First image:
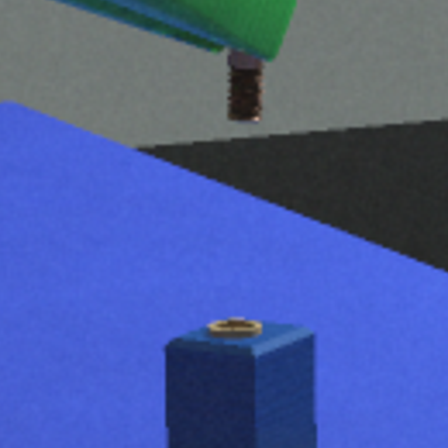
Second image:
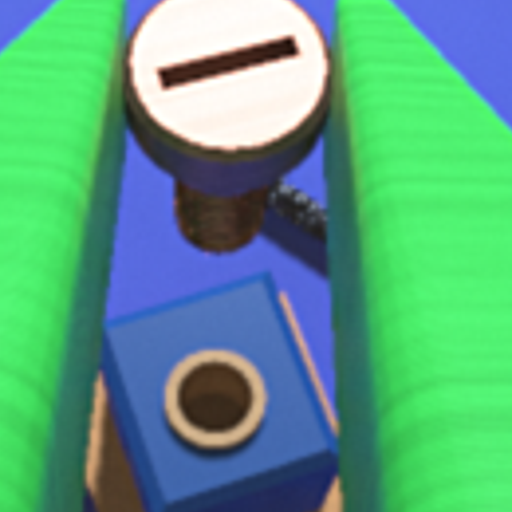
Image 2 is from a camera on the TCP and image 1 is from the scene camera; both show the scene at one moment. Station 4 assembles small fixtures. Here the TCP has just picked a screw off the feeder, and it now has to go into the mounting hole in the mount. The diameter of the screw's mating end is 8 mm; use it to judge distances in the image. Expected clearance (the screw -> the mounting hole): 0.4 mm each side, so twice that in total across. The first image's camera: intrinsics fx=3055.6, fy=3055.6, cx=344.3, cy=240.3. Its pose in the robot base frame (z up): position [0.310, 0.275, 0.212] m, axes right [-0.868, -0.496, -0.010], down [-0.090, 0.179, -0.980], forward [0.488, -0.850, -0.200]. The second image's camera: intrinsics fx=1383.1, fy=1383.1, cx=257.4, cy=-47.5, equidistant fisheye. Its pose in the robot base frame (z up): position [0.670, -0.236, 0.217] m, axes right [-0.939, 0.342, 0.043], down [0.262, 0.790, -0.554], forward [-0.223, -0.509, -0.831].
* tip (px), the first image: [244, 119]
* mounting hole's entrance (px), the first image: [234, 325]
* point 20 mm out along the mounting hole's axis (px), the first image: [233, 235]
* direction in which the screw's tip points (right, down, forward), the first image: [-0.03, 0.98, 0.18]
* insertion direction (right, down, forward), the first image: [0.01, 0.98, 0.20]
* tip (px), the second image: [219, 215]
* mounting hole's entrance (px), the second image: [215, 397]
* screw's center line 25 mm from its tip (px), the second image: [228, 64]
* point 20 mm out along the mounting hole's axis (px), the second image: [217, 345]
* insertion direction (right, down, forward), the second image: [-0.04, 0.55, 0.83]
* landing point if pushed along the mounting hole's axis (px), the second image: [212, 364]
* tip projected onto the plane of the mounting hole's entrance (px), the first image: [248, 322]

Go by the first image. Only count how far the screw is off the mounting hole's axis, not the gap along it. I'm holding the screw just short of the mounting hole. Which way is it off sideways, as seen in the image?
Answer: Right.

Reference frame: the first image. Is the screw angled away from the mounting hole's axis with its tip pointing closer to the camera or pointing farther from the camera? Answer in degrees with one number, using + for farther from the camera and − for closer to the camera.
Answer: -1.2

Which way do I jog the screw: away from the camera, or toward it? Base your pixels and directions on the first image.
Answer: toward

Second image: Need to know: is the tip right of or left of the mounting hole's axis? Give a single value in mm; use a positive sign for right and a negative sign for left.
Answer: -1
